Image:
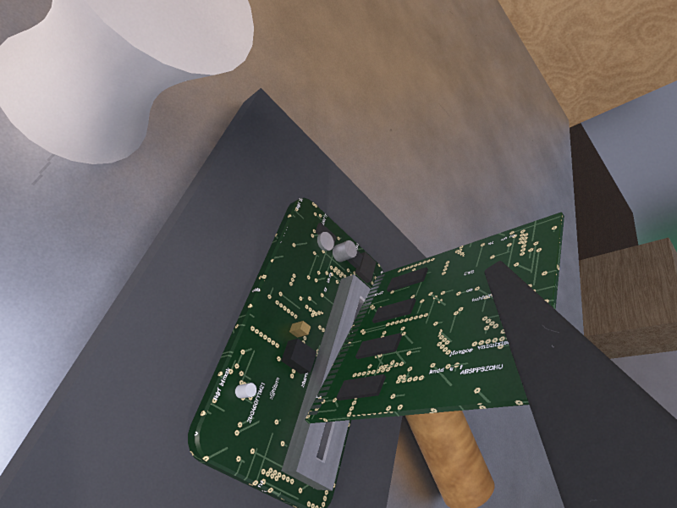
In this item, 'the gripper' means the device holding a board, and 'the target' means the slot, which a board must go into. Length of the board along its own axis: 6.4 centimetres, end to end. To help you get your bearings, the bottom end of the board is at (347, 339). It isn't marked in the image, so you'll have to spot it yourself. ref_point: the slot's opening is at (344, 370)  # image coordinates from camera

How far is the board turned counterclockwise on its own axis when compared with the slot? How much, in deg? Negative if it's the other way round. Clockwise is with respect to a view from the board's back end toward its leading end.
-12.4
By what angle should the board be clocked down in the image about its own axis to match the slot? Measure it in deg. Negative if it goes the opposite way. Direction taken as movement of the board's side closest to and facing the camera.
12.4
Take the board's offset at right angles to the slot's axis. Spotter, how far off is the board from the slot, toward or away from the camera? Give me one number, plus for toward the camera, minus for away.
+14 mm
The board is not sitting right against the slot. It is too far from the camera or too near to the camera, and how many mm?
Too near to the camera, by 14 mm.
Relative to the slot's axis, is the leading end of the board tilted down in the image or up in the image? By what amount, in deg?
Down, 0.7 degrees
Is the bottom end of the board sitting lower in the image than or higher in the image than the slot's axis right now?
Higher
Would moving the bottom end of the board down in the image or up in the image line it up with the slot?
Down
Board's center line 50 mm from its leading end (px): (496, 303)
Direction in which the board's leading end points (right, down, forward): [-0.71, 0.29, 0.65]
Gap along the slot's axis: 17 mm
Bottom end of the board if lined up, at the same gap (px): (382, 364)
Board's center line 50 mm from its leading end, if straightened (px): (497, 305)
